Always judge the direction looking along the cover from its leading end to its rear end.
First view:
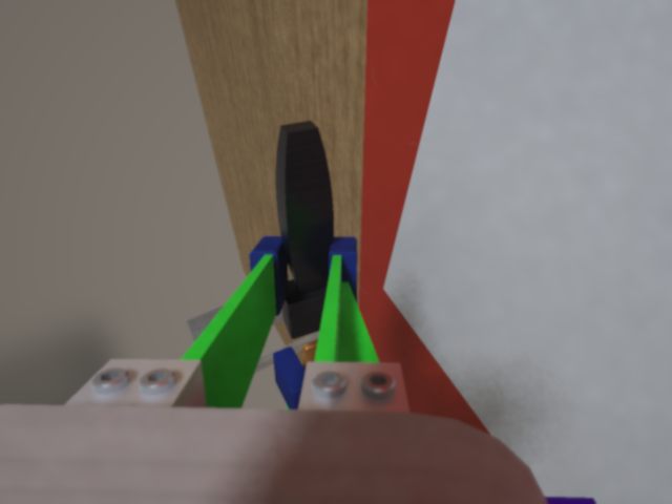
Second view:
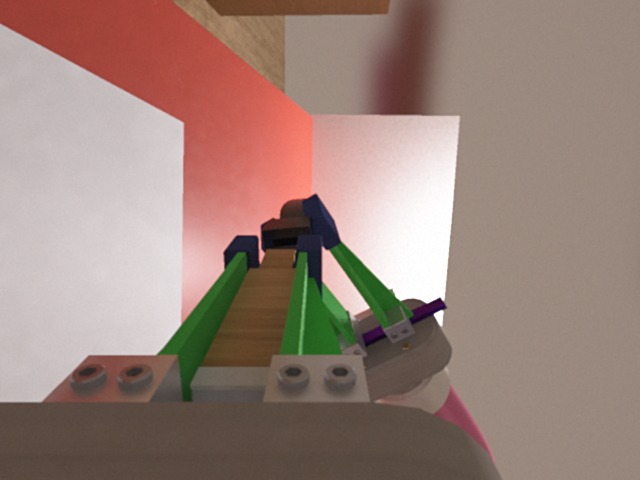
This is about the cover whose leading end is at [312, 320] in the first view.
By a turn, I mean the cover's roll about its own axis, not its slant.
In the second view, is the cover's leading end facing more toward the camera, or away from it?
Toward
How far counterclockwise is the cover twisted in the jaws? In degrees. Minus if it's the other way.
-25
